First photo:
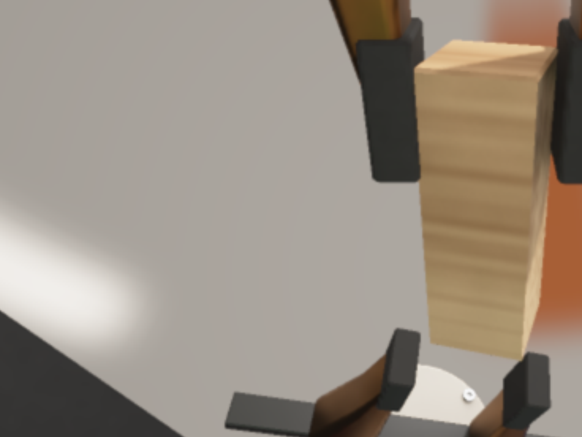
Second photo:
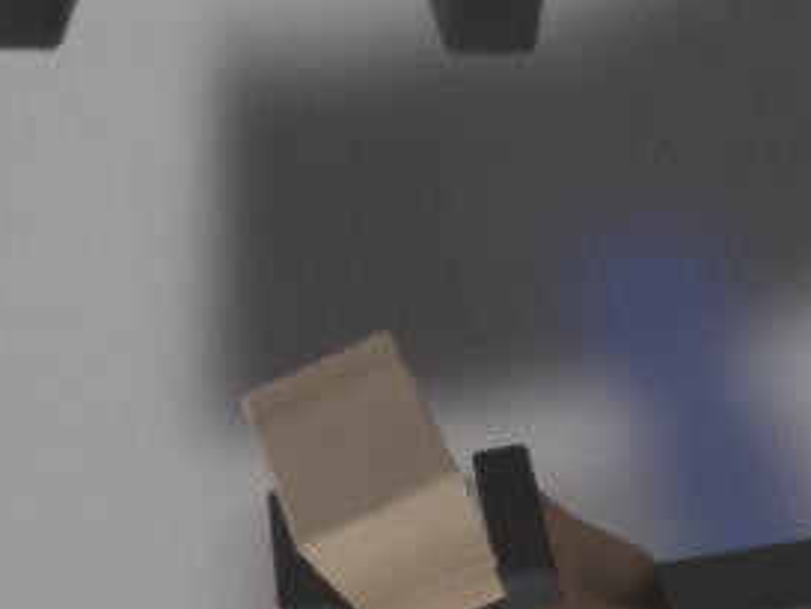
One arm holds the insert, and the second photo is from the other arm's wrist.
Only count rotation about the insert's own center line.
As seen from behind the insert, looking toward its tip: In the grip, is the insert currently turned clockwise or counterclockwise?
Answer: Clockwise
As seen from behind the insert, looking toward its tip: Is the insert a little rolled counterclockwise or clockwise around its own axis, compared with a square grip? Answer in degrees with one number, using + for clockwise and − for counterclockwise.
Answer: 15
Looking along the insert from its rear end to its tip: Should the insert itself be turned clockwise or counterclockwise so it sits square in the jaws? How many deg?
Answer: Counterclockwise, 15 degrees
